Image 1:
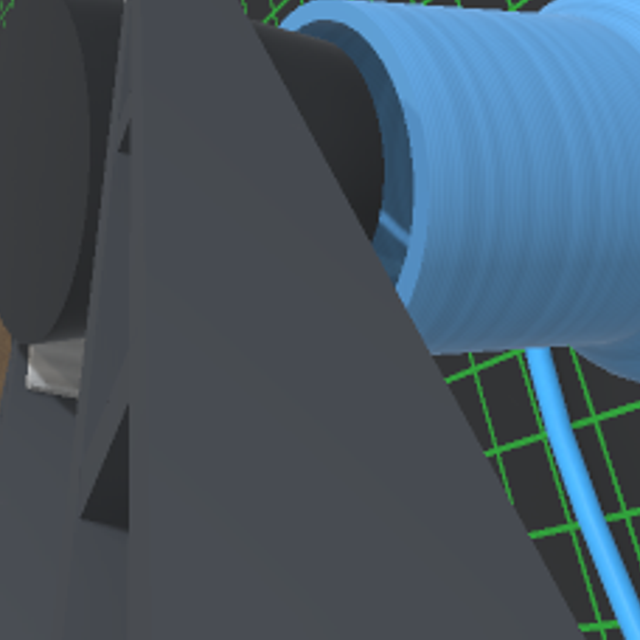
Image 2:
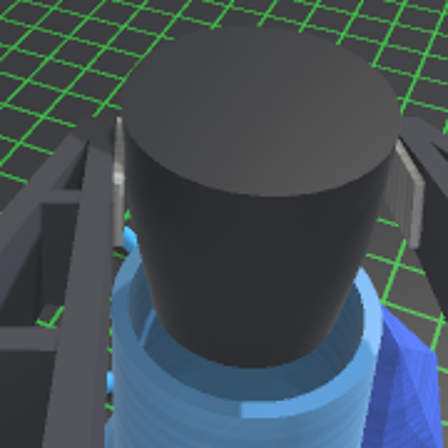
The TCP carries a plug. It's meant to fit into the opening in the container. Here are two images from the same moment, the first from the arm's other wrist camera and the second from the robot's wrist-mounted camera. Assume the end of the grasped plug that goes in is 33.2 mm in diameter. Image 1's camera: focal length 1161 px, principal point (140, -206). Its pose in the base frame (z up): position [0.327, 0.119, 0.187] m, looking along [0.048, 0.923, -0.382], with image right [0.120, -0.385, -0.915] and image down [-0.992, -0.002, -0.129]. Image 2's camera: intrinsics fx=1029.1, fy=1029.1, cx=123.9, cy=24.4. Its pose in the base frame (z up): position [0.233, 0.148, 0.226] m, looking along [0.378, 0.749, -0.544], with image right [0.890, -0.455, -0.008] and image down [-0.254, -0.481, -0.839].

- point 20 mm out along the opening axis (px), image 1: (162, 170)
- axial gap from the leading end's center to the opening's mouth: 0.2 mm
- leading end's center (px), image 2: (244, 292)
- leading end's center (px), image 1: (315, 159)
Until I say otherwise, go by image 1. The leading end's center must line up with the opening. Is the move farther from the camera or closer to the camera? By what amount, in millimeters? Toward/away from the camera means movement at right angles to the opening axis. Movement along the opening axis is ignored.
closer, 1.3 mm
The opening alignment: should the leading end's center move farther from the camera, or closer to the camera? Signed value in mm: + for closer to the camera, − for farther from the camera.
1.3
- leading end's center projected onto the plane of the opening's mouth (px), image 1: (316, 159)
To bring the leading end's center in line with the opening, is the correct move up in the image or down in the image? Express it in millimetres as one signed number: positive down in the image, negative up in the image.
1.3
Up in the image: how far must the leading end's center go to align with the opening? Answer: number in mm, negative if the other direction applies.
-1.3
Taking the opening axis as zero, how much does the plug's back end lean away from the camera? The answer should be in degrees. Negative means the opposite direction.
0
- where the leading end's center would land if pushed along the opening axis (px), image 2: (244, 292)
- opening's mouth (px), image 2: (245, 302)
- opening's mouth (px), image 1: (323, 171)
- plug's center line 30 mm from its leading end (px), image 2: (256, 129)
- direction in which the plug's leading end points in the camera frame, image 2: [0.01, 0.84, 0.54]
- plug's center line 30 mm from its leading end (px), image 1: (69, 156)
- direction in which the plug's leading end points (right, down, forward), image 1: [0.92, 0.13, 0.38]
